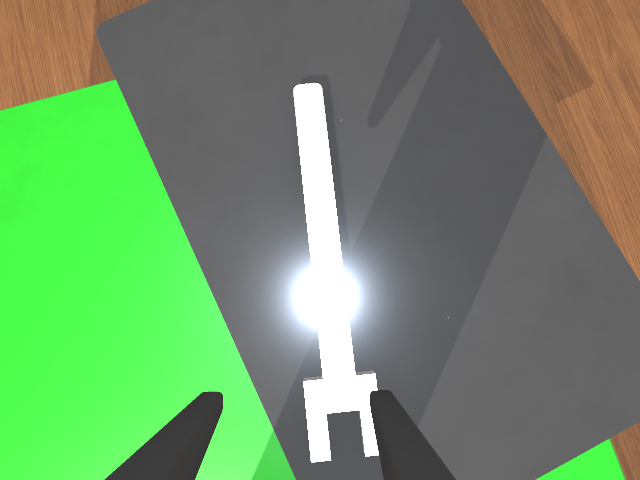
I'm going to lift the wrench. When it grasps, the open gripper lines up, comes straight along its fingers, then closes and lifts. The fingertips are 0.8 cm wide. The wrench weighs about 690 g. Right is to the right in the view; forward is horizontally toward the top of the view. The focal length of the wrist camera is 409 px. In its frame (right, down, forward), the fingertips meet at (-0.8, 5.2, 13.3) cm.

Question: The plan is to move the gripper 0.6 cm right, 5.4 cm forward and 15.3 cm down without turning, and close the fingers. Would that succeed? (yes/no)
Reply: yes
